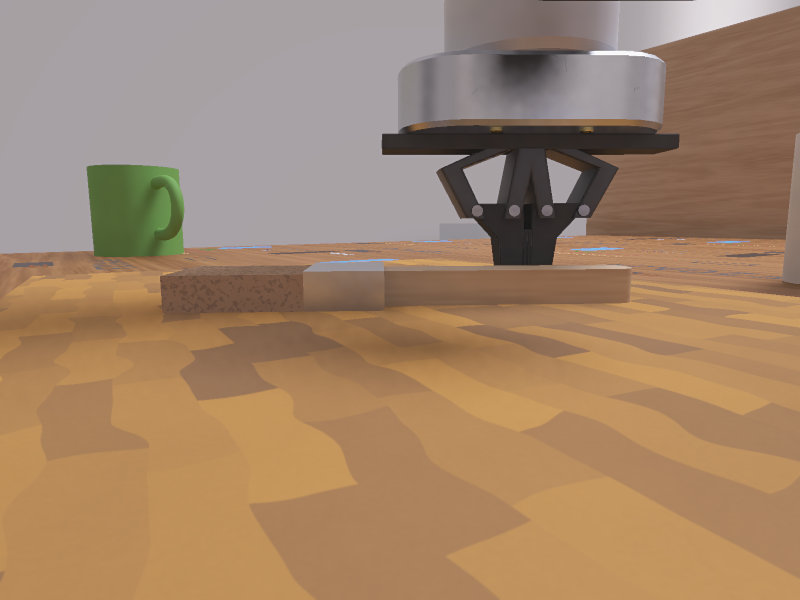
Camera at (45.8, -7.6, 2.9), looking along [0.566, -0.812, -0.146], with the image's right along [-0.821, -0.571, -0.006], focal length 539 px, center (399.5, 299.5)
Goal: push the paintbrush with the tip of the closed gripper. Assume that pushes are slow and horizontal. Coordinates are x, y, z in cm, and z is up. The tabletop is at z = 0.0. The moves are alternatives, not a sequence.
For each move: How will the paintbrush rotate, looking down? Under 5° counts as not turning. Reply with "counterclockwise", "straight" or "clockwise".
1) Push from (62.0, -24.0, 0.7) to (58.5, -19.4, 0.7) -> counterclockwise
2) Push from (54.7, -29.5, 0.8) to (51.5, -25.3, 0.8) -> clockwise
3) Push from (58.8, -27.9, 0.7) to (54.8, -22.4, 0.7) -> clockwise
